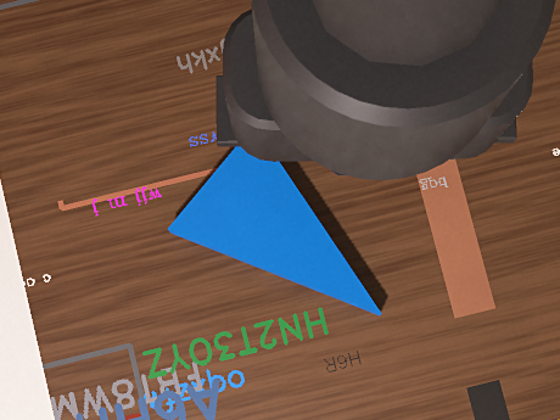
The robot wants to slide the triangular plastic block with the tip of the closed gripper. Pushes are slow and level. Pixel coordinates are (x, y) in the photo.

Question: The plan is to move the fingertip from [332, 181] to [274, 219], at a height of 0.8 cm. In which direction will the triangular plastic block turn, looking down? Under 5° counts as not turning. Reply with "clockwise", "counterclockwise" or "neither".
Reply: neither
